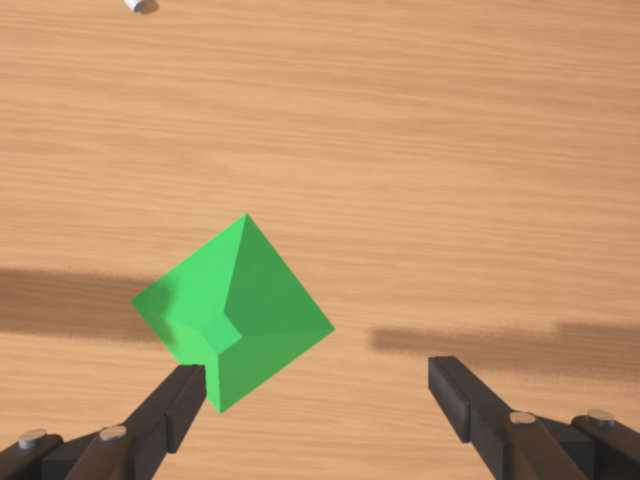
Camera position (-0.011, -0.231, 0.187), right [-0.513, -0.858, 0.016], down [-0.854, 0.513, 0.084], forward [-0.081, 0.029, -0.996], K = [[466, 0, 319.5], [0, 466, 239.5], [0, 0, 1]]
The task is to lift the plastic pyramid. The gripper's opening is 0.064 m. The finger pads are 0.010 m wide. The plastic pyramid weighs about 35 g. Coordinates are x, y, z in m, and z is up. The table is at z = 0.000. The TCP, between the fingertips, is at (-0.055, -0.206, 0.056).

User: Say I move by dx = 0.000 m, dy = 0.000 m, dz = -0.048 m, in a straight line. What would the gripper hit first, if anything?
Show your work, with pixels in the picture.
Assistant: Path of the gripper's tip: (317, 376) to (316, 330)
Height above the table: 0.056 m to 0.008 m
After 0.029 m, a finger hits the plastic pyramid at (223, 336).
Answer: The plastic pyramid
